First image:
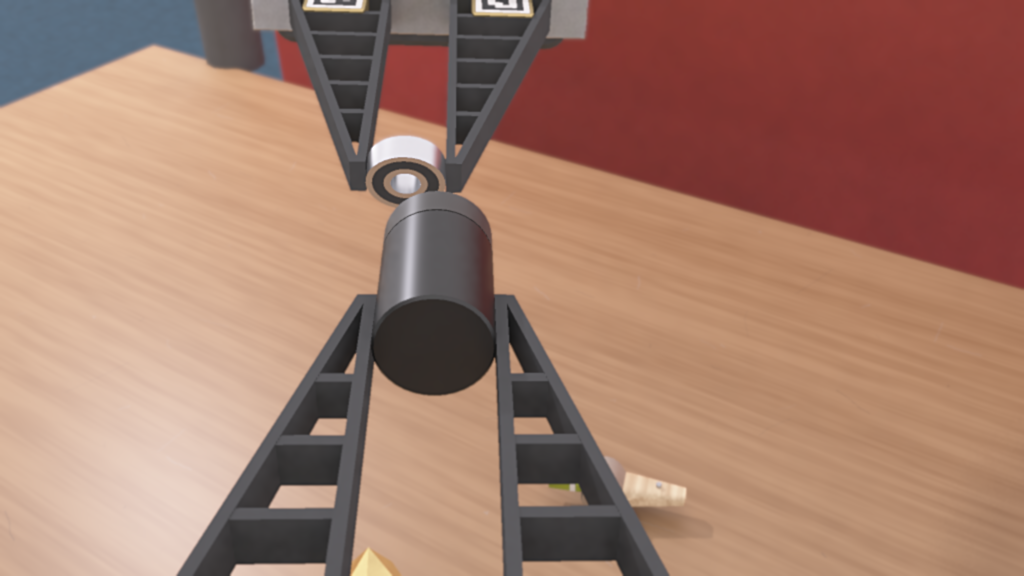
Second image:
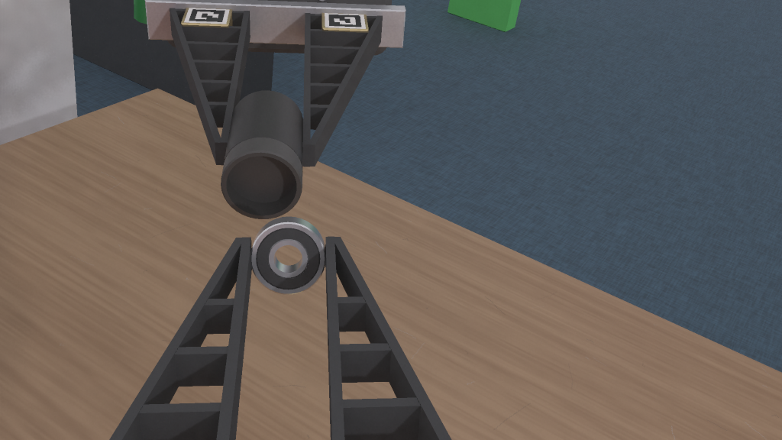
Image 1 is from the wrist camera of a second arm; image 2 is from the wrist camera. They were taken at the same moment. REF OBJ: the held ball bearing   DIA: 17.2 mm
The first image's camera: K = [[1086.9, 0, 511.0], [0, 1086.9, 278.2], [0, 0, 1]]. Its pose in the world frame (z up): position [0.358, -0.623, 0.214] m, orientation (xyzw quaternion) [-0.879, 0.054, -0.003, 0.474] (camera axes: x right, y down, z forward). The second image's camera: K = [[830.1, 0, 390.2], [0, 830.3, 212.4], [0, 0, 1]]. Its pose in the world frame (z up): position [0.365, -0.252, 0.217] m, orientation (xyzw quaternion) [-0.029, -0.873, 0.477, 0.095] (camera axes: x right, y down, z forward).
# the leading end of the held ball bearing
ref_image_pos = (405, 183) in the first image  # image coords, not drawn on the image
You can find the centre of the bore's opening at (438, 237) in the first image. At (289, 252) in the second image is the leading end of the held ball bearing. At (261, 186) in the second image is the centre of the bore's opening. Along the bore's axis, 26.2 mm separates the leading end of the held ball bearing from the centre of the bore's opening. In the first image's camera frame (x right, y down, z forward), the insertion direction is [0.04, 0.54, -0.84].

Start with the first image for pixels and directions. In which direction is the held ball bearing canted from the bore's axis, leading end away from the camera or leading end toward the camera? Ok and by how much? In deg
21° away
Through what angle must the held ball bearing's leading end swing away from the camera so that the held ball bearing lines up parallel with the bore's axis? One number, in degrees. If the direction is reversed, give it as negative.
-21
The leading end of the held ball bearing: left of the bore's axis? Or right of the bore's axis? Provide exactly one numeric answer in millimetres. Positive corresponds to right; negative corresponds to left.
-7.5
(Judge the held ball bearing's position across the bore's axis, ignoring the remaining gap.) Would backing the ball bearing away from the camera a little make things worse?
Yes
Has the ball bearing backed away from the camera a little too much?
Yes
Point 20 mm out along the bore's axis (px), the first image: (440, 189)
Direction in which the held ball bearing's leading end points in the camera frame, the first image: [0.01, 0.81, -0.59]
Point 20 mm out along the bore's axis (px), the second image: (257, 230)
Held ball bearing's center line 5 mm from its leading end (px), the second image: (288, 257)
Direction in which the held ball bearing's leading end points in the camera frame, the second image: [-0.09, -0.21, 0.97]
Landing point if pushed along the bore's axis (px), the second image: (291, 193)
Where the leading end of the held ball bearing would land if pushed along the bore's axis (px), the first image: (399, 246)
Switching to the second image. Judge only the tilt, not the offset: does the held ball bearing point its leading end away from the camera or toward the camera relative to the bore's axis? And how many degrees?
21° away
